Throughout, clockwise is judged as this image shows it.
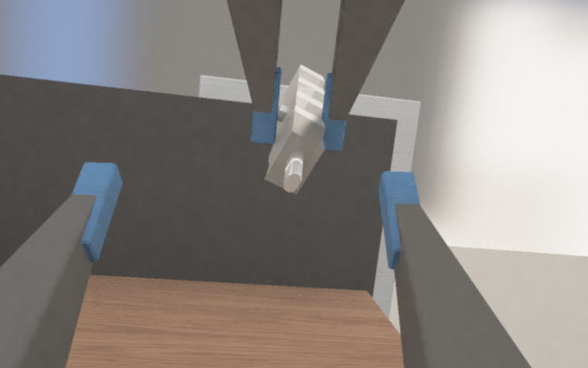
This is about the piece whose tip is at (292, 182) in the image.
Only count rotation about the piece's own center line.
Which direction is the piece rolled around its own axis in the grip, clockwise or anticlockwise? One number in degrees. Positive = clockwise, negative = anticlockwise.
22
